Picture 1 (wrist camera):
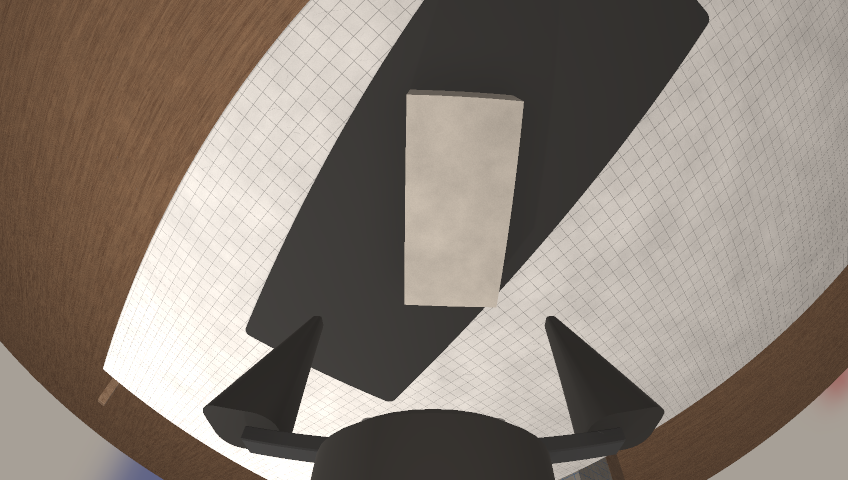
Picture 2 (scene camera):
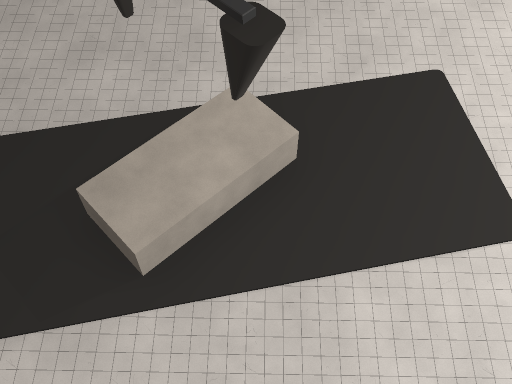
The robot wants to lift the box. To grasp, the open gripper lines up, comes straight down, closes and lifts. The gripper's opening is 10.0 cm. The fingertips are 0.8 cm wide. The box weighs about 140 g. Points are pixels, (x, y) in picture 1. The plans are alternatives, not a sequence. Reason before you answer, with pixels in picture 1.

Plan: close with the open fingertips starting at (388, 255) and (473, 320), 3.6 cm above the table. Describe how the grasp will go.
Way in: clear.
The fingers overlap it by 0.2 cm from their tips.
They meet a corner or a slope.
That's too steep for friction to hold.
Answer: It slips out as the fingers close.

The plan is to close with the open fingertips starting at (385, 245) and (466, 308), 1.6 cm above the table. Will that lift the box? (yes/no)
Way in: clear.
The fingers overlap it by 2.2 cm from their tips.
They meet a corner or a slope.
That's too steep for friction to hold.
Answer: no

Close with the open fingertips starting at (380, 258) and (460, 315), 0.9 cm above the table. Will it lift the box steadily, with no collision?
Way in: clear.
The fingers overlap it by 2.9 cm from their tips.
They meet a corner or a slope.
That's too steep for friction to hold.
Answer: No

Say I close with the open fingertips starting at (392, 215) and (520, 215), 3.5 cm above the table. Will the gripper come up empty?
Way in: clear.
The fingers overlap it by 0.3 cm from their tips.
Width at the pads: 8.0 cm
Once gripped, the pads press on it head-on.
Weight: about 140 g
Center of mass: (456, 204), 0.2 cm horizontally from the middle of where it's gripped
The pads can hold that.
Answer: No

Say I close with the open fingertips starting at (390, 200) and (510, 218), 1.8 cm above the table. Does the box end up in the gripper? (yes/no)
Way in: clear.
The fingers overlap it by 2.0 cm from their tips.
Width at the pads: 8.2 cm
Once gripped, the pads press on it about 5° from head-on.
Weight: about 140 g
Center of mass: (456, 204), 0.7 cm horizontally from the middle of where it's gripped
The pads can hold that.
Answer: yes

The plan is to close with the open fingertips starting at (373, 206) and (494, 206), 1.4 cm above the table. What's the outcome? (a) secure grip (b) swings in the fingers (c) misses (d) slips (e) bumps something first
Way in: a finger hits the box at (498, 215).
Answer: e

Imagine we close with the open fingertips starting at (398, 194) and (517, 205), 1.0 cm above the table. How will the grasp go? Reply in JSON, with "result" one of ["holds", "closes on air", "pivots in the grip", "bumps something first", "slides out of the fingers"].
Way in: clear.
The fingers overlap it by 2.8 cm from their tips.
Width at the pads: 8.1 cm
Once gripped, the pads press on it head-on.
Weight: about 140 g
Center of mass: (456, 204), 0.1 cm horizontally from the middle of where it's gripped
The pads can hold that.
Answer: {"result": "holds"}

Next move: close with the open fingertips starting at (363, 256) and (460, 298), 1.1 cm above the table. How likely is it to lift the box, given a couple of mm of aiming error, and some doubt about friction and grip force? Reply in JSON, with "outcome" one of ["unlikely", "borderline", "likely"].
Way in: clear.
The fingers overlap it by 2.7 cm from their tips.
They meet a corner or a slope.
That's too steep for friction to hold.
Answer: {"outcome": "unlikely"}
